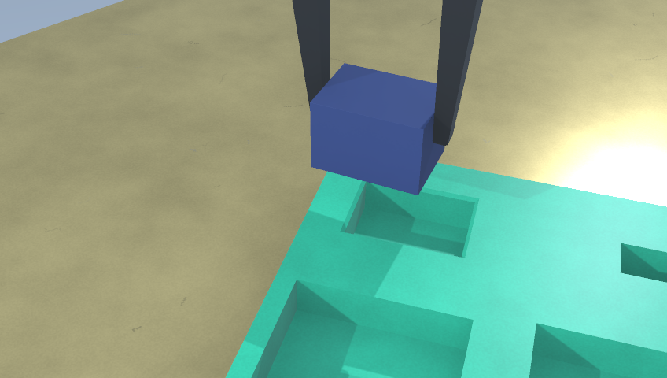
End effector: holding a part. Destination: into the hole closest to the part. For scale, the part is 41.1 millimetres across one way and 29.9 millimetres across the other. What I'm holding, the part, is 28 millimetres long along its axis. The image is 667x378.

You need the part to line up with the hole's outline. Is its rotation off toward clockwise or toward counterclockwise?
It's off toward clockwise.
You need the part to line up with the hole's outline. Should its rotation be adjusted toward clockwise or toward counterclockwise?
It should be adjusted toward counterclockwise.
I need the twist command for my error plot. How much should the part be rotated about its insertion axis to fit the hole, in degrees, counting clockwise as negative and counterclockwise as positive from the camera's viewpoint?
8°
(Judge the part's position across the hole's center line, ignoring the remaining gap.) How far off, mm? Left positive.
14 mm
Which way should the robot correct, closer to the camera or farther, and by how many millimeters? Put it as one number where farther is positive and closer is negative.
-2 mm
